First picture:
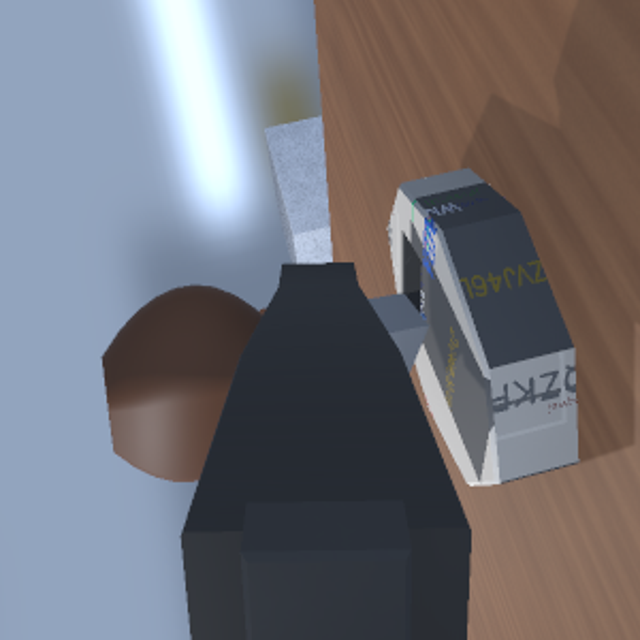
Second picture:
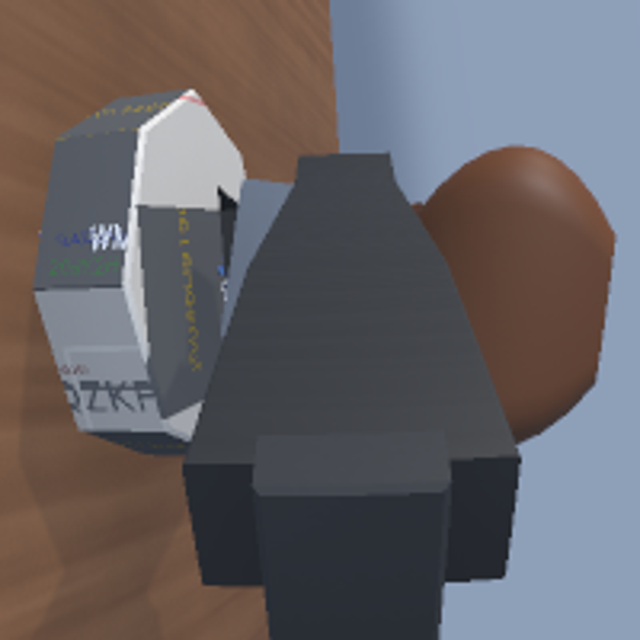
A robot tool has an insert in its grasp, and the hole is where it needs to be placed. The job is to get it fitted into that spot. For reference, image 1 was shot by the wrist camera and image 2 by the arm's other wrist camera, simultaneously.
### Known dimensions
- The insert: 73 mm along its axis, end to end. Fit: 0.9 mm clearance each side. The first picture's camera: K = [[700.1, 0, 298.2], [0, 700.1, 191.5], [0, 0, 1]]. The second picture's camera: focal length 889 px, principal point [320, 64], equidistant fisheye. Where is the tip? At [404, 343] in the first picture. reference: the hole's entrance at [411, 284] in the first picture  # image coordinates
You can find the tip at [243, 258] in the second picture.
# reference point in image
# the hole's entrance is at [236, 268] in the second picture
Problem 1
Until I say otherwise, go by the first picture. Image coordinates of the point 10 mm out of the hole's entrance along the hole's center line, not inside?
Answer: [375, 293]

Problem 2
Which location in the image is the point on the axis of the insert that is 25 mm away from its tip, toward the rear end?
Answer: [311, 363]

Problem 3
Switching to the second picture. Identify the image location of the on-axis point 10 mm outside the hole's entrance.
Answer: [278, 265]

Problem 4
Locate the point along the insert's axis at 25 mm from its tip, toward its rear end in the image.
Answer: [358, 277]

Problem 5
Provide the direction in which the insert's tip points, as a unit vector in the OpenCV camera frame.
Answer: [-0.93, -0.07, 0.35]

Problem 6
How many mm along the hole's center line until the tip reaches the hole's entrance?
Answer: 7 mm

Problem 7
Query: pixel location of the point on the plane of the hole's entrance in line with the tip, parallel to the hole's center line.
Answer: [210, 261]

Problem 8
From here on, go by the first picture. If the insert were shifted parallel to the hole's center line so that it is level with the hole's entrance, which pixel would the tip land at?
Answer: [430, 336]

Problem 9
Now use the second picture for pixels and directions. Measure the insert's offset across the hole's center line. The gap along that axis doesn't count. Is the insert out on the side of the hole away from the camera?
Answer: No

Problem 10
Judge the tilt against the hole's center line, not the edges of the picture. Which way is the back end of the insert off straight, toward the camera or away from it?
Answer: Toward the camera, by 5.8°.

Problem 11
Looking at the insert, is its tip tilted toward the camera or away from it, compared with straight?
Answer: away

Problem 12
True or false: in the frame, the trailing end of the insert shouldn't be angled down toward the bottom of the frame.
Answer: True

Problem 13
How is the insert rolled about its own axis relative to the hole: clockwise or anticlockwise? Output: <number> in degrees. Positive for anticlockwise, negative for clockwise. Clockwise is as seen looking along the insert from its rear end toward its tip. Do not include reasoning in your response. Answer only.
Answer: -1.7

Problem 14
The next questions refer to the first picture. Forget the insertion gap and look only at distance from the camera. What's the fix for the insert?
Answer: Move it away from the camera.

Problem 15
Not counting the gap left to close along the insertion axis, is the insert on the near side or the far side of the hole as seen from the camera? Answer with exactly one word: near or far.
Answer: near

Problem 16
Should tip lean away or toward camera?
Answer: toward

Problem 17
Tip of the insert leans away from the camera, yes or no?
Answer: Yes

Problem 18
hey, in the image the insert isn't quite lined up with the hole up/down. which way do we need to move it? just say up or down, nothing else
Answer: up
